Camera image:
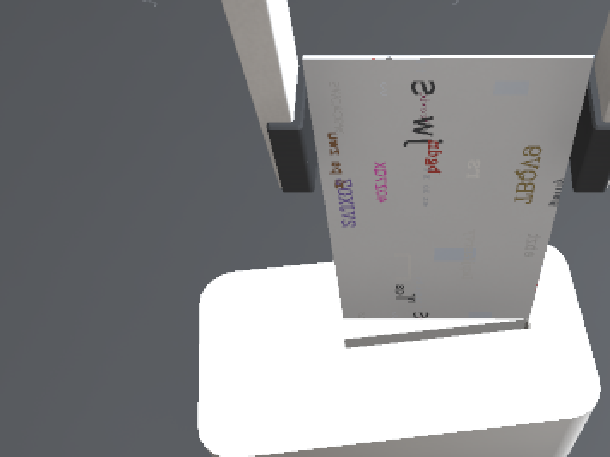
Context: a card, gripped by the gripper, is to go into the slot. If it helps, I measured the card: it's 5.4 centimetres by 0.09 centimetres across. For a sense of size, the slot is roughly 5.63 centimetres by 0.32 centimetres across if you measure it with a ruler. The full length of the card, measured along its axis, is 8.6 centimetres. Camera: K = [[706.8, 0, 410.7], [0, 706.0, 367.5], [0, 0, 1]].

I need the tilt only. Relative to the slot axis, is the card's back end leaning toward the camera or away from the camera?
Away
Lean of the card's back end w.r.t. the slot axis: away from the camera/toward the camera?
Away
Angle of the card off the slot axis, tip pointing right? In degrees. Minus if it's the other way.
0
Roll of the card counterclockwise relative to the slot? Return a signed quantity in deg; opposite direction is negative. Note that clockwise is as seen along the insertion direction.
-7
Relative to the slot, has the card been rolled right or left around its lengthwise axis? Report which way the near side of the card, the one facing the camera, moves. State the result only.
Left
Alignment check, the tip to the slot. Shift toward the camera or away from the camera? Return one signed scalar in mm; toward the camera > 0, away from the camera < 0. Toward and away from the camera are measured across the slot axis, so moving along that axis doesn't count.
-1
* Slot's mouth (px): (436, 332)
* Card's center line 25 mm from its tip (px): (438, 263)
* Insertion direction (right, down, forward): [0.00, 0.46, 0.89]
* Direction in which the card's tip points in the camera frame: [0.01, 0.50, 0.86]
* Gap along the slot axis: 10 mm
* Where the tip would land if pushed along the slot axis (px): (435, 335)
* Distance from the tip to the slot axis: 1 mm
